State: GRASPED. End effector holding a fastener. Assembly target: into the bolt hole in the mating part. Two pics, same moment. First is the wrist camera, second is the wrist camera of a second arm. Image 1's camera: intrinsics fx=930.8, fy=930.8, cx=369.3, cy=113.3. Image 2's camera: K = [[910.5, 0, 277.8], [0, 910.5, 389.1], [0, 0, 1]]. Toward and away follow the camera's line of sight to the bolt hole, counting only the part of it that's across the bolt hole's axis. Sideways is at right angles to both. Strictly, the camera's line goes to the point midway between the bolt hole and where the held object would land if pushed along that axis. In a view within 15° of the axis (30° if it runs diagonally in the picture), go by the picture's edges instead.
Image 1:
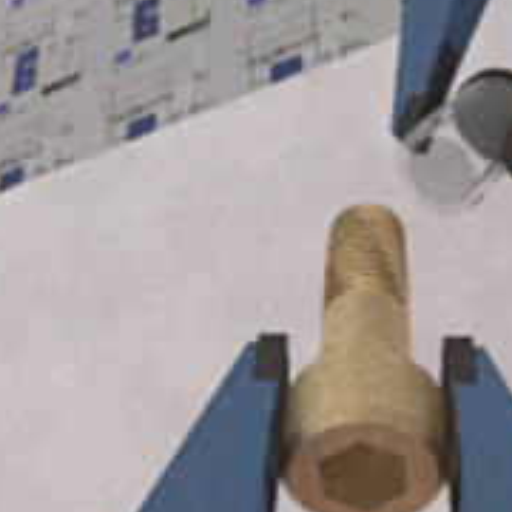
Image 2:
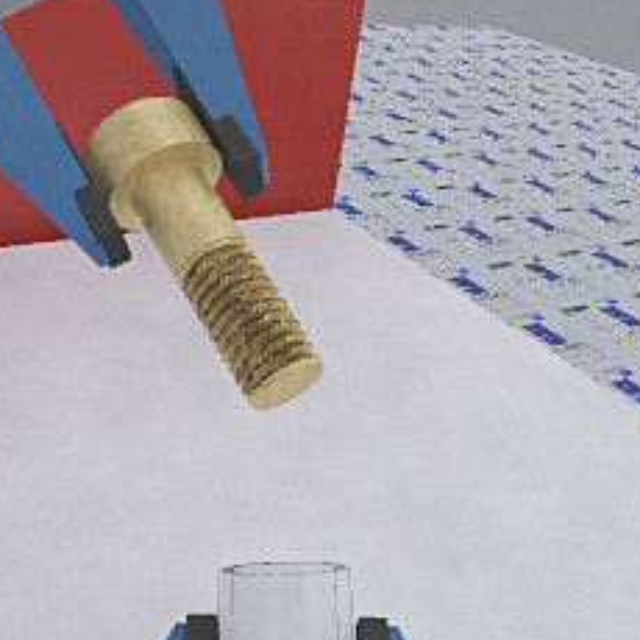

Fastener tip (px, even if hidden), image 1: (366, 233)
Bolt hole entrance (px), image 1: (440, 170)
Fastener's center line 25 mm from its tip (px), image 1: (365, 312)
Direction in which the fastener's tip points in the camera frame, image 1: [0.01, -0.45, 0.89]
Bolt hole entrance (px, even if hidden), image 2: (284, 569)
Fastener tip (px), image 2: (288, 387)
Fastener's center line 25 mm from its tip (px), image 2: (223, 280)
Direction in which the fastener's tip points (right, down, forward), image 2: [0.49, 0.81, -0.32]
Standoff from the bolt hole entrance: 32.3 mm
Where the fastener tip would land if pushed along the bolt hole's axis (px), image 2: (294, 569)
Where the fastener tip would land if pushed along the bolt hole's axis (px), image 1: (433, 172)
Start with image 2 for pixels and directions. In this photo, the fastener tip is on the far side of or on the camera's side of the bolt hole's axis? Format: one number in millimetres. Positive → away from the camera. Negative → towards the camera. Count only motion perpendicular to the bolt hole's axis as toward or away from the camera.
0.9
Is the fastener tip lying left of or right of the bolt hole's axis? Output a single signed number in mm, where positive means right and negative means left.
1.7
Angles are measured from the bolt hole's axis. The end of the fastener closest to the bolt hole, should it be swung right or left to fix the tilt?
It should be swung left.
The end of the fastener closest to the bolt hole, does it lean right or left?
It leans right.
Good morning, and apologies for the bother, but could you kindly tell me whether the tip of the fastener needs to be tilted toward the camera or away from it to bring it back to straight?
Away
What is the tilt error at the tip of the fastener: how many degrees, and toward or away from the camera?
4° toward the camera
